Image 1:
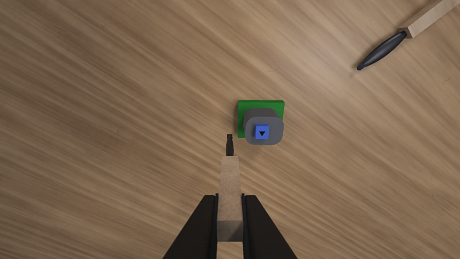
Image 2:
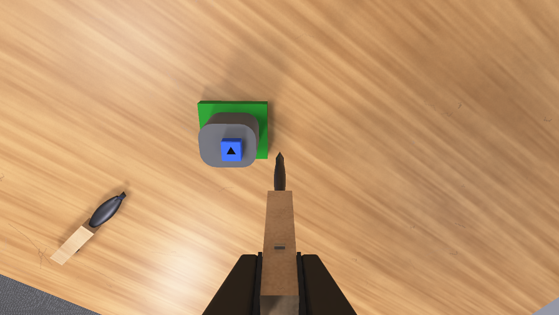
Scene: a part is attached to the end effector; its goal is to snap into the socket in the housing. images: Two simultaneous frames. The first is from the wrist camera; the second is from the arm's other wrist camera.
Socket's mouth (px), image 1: [262, 133]
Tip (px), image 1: [229, 135]
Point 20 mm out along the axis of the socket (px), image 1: [266, 145]
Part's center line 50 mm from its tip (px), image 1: [229, 173]
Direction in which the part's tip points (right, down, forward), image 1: [0.00, -0.37, 0.93]
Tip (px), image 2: [279, 155]
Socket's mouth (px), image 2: [231, 151]
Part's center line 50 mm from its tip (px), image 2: [279, 217]
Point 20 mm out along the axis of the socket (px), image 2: [224, 168]
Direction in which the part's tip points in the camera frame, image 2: [0.00, -0.45, 0.89]
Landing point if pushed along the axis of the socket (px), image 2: [279, 152]
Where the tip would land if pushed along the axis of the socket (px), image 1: [229, 132]

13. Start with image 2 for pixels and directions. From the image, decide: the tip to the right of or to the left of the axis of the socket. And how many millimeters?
Right, 25 mm

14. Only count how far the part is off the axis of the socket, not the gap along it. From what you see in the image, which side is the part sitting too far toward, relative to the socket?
The right

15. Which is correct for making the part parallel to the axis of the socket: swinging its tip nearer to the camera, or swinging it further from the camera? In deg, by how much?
Further, 2.2°

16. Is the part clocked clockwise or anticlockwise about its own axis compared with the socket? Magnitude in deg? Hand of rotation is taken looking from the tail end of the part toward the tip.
Hard to tell from this view: somewhere between 28.0° clockwise and 5.0° anticlockwise. I'd look again from closer, or from another side.

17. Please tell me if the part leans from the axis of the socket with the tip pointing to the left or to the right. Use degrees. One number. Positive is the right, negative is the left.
-0.3

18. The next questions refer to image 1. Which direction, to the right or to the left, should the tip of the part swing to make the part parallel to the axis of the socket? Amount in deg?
Right, 0.6°
